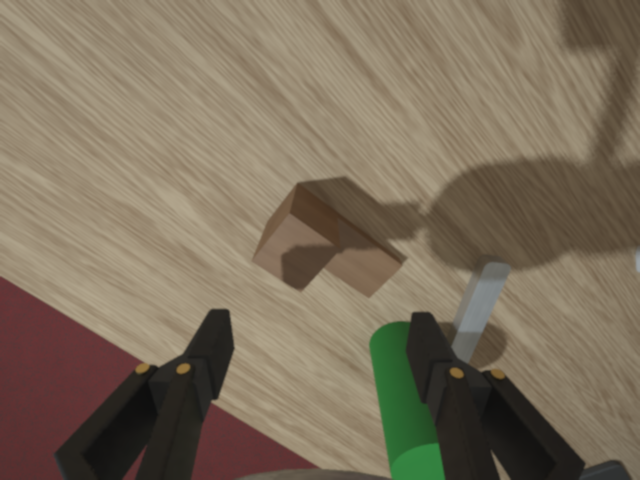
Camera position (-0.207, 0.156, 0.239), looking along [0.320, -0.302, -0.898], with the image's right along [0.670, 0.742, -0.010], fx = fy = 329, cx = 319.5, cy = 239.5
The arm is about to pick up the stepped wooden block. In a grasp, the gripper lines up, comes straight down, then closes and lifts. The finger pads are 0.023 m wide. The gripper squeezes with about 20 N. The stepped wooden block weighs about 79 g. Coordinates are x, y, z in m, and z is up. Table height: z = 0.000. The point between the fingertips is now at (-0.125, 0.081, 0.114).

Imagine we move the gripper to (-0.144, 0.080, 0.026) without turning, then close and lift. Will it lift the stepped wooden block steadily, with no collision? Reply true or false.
true

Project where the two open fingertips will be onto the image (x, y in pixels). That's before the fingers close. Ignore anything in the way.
(242, 230) and (362, 232)

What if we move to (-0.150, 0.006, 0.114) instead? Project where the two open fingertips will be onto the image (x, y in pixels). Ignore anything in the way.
(103, 374) and (264, 377)

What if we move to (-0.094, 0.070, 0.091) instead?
(270, 343) and (414, 345)

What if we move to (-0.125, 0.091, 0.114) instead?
(245, 319) and (423, 322)
